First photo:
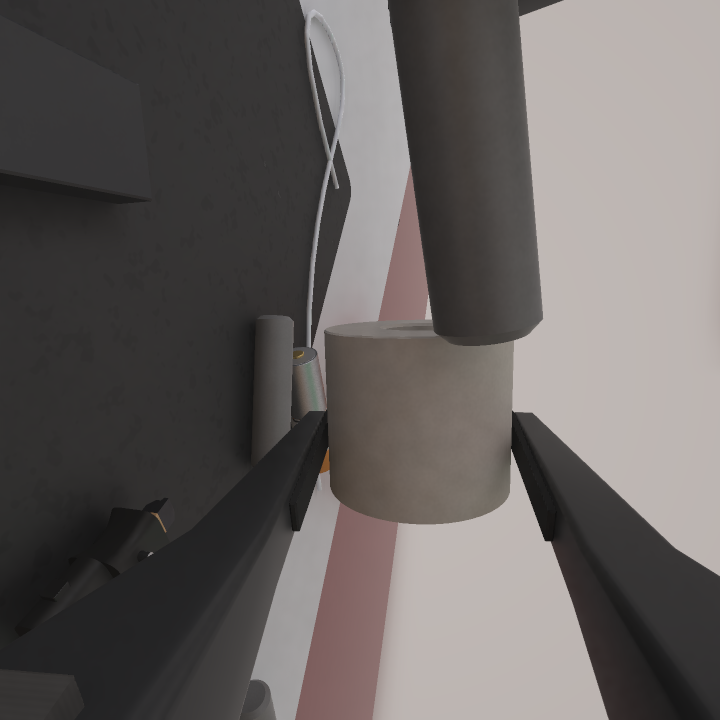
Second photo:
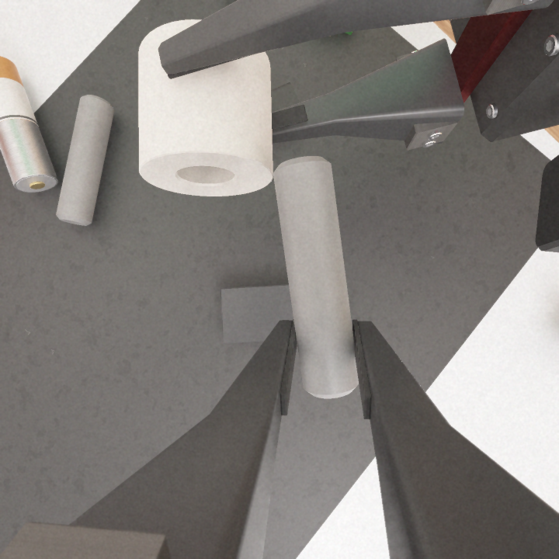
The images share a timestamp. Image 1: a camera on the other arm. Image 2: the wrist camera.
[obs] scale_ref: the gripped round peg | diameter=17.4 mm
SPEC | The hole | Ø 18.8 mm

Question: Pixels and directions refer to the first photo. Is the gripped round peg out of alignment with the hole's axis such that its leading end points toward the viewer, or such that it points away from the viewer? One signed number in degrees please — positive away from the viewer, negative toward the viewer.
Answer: 6
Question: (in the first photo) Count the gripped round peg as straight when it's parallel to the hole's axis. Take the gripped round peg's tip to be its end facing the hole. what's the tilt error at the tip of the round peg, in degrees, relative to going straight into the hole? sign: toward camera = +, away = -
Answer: -6°
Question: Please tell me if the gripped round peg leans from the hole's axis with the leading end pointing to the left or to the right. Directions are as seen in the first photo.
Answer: Right
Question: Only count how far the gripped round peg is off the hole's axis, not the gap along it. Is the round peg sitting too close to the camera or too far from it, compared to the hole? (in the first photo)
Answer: Too close
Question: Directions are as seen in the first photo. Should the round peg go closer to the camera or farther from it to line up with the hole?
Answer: Farther
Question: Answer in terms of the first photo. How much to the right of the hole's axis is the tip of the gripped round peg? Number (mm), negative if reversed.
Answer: 12.6
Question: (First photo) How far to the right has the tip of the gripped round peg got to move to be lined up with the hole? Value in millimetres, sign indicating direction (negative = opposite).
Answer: -12.6
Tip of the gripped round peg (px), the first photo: (488, 335)
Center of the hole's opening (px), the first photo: (422, 326)
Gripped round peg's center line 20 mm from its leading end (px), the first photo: (474, 210)
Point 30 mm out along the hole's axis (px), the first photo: (421, 194)
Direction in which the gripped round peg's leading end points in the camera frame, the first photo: [0.17, 0.96, 0.24]
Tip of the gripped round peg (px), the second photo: (301, 162)
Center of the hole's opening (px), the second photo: (206, 177)
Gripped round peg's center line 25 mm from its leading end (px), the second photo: (312, 246)
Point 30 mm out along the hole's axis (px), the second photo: (207, 265)
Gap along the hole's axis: 1.3 mm
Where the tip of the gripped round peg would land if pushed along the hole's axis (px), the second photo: (300, 158)
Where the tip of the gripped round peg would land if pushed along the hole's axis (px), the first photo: (487, 342)
